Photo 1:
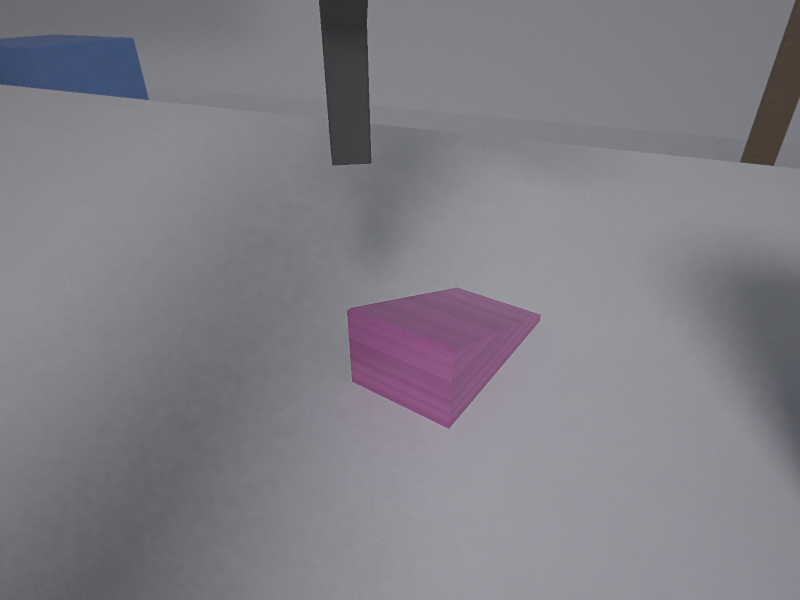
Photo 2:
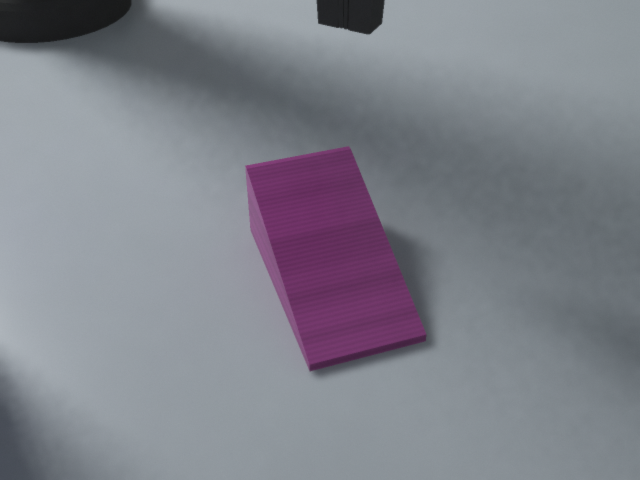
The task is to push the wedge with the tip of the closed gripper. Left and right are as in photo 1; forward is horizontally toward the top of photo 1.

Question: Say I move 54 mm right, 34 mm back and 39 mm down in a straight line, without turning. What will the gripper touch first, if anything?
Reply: Nothing
